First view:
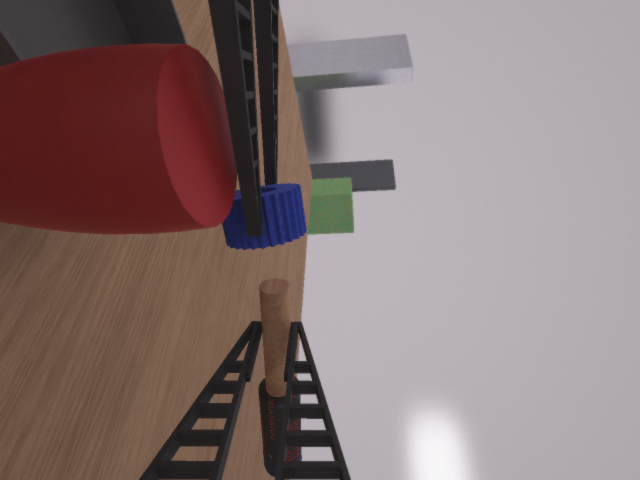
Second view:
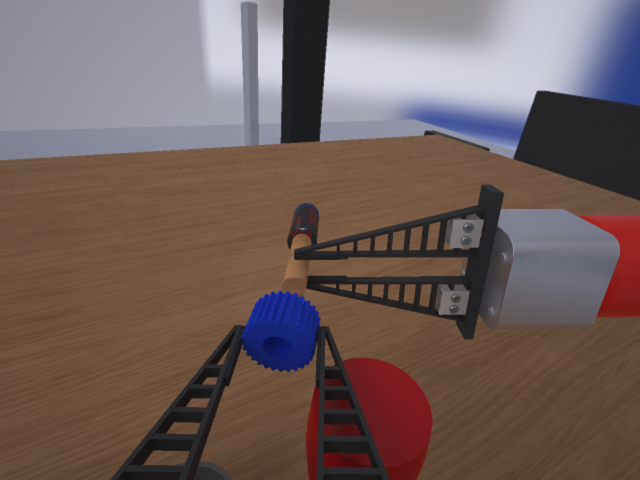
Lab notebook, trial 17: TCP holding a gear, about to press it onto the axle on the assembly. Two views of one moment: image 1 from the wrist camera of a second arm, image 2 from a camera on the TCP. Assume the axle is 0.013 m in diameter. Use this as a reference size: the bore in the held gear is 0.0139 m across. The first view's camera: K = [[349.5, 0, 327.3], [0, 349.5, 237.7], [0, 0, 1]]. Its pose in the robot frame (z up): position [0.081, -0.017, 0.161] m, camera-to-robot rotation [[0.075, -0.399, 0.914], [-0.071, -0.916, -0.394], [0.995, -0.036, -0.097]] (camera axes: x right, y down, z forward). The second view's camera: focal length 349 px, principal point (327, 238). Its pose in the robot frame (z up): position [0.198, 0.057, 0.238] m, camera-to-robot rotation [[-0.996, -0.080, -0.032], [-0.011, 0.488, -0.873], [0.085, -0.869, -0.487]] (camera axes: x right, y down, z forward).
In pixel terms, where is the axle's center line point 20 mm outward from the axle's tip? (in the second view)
(290, 310)
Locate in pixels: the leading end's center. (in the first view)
(267, 236)
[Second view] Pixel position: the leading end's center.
(286, 316)
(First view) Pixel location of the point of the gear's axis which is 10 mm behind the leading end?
(263, 212)
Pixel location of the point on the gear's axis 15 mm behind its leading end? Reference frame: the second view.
(279, 341)
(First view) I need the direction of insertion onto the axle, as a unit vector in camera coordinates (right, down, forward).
[-0.02, 0.92, 0.40]
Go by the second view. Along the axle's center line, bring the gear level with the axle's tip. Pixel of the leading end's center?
(291, 291)
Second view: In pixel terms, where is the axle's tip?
(294, 287)
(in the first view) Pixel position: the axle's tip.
(274, 285)
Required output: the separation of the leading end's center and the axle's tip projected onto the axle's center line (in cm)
2.25 cm
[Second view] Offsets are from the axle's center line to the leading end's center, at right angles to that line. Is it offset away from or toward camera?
Away
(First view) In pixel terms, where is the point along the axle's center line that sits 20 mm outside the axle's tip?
(272, 243)
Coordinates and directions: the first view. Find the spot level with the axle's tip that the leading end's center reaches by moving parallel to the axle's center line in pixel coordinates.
(269, 283)
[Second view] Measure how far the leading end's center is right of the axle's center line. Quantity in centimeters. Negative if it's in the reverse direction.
-0.11
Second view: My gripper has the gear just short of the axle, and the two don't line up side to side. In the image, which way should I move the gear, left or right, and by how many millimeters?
Right, 1.1 mm
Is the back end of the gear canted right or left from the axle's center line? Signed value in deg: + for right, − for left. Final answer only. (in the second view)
-5
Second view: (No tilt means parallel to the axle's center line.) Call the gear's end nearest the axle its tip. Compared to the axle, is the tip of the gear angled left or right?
Right.
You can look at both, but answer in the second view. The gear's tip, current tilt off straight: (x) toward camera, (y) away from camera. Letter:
x
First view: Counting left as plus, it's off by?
1.9 mm
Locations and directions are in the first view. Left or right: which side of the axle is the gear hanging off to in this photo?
left
